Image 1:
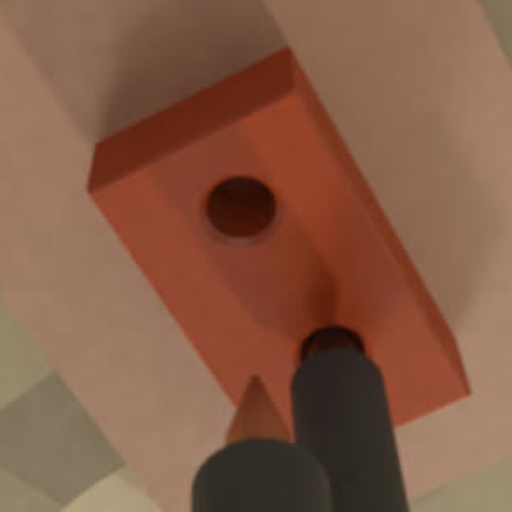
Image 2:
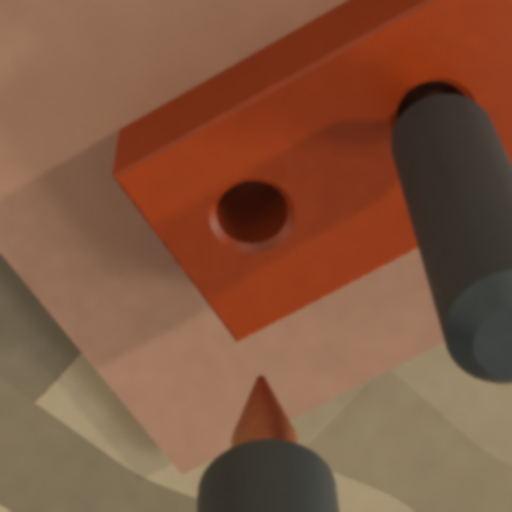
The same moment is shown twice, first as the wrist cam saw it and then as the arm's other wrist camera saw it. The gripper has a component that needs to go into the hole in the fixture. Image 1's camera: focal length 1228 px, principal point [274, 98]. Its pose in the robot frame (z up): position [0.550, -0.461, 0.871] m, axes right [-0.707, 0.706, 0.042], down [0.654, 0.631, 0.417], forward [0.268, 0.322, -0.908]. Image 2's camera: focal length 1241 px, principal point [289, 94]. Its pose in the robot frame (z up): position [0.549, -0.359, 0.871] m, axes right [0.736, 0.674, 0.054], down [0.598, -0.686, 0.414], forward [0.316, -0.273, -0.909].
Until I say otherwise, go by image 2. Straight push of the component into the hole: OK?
Yes. It's lined up and straight, so push it straight in.
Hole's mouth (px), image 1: [241, 210]
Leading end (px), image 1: [255, 378]
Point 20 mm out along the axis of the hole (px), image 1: [244, 311]
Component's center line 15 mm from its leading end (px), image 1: [260, 494]
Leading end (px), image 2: [261, 379]
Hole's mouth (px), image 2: [252, 216]
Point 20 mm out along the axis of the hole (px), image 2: [257, 317]
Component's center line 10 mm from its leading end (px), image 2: [264, 453]
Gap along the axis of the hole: 30.7 mm
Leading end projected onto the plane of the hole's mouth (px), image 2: [252, 210]
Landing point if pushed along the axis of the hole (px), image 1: [247, 210]
